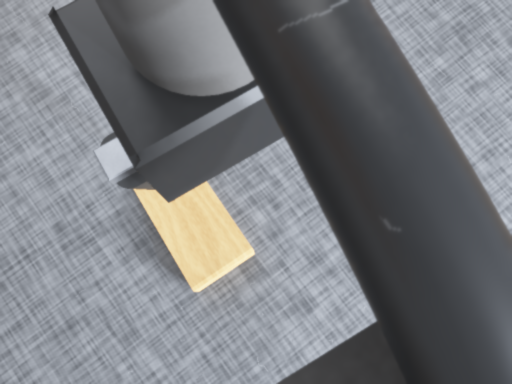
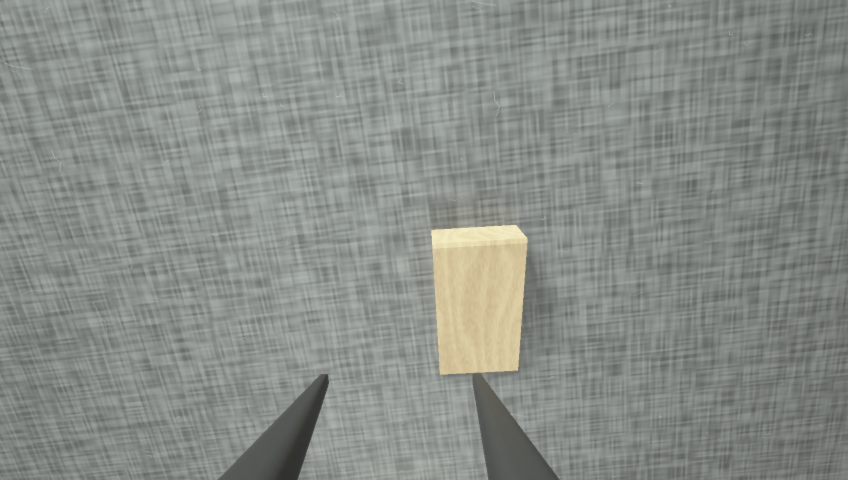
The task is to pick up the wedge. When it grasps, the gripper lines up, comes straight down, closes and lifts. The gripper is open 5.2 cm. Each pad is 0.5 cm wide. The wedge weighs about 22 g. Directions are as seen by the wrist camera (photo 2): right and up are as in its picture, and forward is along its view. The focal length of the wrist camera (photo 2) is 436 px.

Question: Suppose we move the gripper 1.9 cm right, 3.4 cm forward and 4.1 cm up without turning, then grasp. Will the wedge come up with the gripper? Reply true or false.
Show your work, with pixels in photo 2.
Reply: Open fingertips: (389, 261) and (508, 260)
Their height above the table: 0.8 cm
Way in: a finger hits the wedge at (515, 264).
Answer: false

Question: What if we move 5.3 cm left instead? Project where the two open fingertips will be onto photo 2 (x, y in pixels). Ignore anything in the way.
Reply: (182, 379) and (326, 378)

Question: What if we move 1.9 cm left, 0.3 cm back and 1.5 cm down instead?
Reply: (271, 425) and (418, 424)

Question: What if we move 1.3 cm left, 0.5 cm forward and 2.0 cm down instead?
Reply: (296, 429) and (435, 428)
